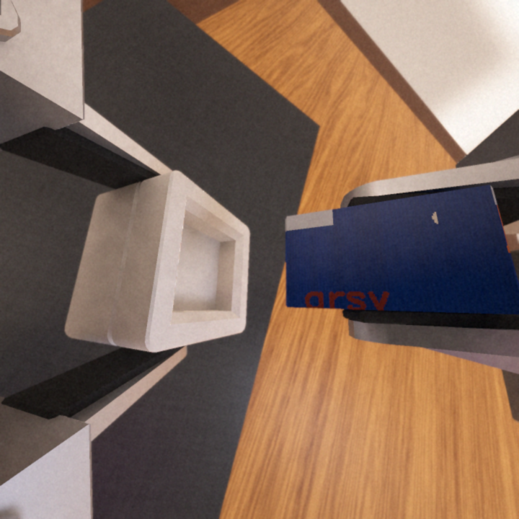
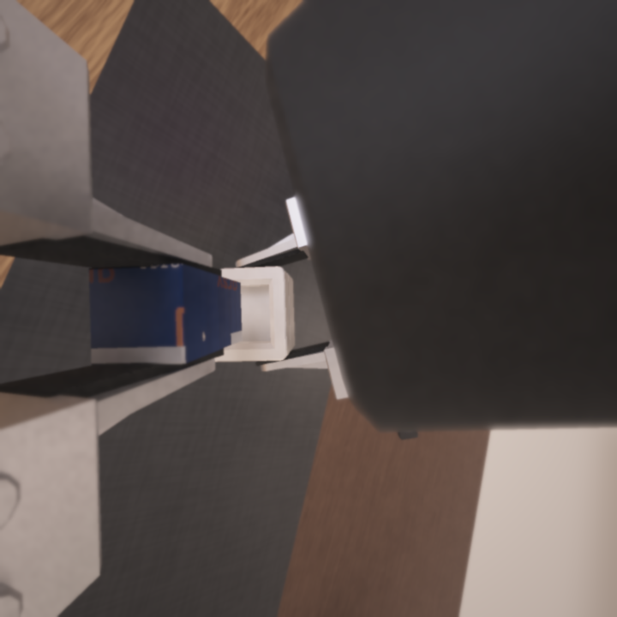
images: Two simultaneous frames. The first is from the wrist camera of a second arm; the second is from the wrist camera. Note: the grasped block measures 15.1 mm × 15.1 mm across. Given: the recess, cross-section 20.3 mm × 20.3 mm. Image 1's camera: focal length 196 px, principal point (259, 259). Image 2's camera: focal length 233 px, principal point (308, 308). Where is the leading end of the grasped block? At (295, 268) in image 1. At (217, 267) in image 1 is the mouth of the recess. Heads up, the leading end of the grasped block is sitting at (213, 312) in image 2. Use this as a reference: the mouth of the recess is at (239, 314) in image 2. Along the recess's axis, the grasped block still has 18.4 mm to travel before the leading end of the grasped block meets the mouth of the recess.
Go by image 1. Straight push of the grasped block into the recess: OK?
Yes. It's lined up and straight, so slide it straight in.
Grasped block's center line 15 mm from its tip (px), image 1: (384, 263)
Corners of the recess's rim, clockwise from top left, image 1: (192, 208), (241, 239), (237, 311), (179, 313)
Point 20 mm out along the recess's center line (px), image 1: (303, 262)
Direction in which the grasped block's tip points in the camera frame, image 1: [-0.92, 0.07, 0.39]
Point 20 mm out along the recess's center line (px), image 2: (211, 316)
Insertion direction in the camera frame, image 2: [0.06, 0.00, 1.00]
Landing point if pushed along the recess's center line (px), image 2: (238, 311)
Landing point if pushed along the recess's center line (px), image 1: (217, 271)
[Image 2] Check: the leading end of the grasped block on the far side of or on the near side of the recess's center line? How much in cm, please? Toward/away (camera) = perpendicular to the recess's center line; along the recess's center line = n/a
0.0 cm
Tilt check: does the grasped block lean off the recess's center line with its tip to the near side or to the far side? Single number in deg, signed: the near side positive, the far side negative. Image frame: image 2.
0
